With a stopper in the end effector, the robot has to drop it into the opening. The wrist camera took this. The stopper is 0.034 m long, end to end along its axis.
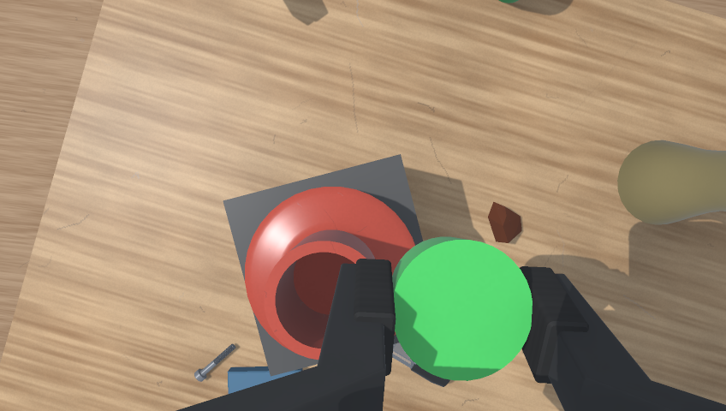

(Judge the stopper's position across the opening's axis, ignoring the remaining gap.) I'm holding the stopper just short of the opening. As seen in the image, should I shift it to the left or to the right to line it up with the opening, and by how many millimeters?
To the left, 27.0 mm

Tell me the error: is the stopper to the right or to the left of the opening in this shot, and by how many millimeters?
To the right, 27.0 millimeters

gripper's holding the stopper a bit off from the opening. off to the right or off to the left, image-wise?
to the right

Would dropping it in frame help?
Yes

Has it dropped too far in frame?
No
